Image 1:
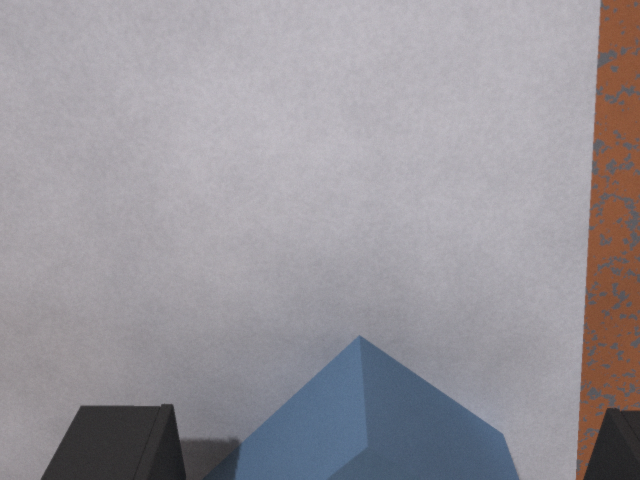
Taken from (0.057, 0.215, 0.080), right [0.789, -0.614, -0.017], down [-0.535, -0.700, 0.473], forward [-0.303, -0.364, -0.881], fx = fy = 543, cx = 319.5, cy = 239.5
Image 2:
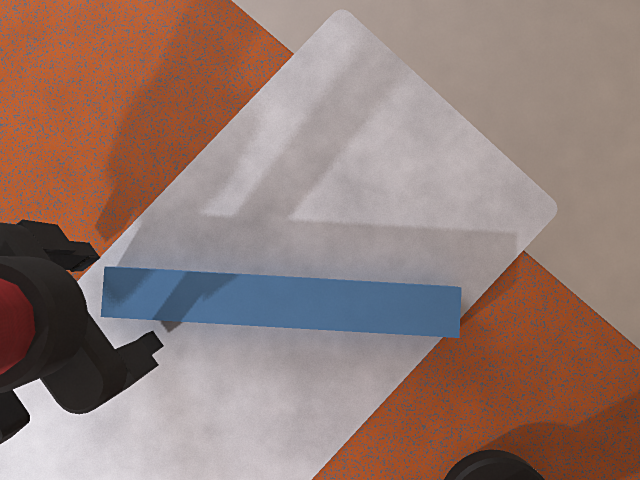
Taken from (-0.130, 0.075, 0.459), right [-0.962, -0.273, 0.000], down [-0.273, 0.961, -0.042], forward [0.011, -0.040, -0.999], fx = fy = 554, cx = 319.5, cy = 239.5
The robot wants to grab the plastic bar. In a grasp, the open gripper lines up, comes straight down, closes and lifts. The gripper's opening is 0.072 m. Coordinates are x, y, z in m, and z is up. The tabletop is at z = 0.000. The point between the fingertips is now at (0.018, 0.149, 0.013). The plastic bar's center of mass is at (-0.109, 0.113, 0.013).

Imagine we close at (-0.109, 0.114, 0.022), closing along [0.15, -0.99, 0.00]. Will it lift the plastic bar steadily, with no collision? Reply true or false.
true
